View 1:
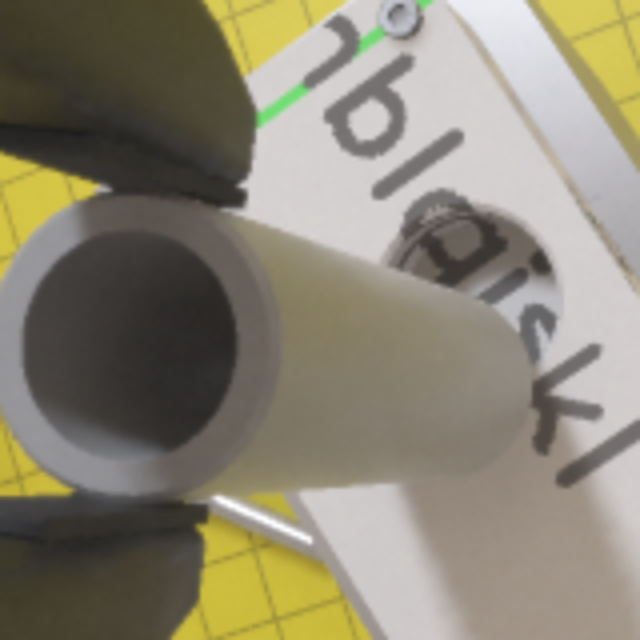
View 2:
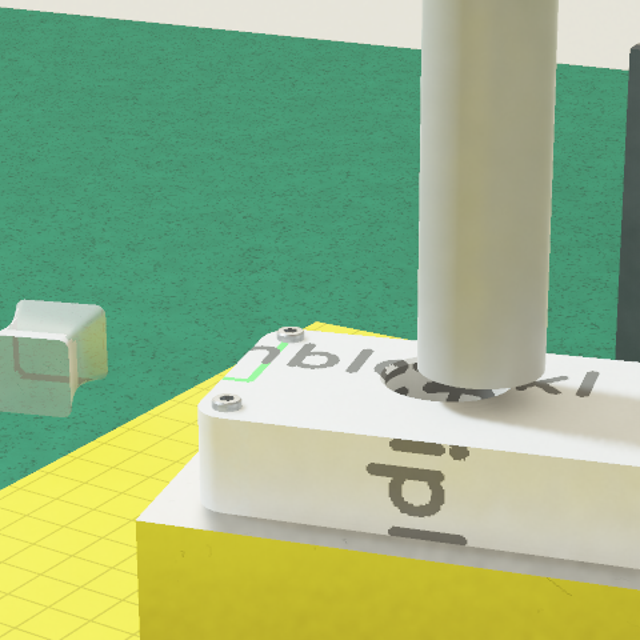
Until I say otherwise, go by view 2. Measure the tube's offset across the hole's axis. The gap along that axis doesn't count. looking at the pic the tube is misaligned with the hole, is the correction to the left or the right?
to the left
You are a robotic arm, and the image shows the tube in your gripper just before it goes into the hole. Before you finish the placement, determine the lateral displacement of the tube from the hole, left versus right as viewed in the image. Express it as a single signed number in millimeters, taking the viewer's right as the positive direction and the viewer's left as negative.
+6 mm
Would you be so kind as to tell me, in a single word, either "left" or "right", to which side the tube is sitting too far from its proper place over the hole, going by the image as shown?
right
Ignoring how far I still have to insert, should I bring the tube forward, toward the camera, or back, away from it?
I should bring it back.
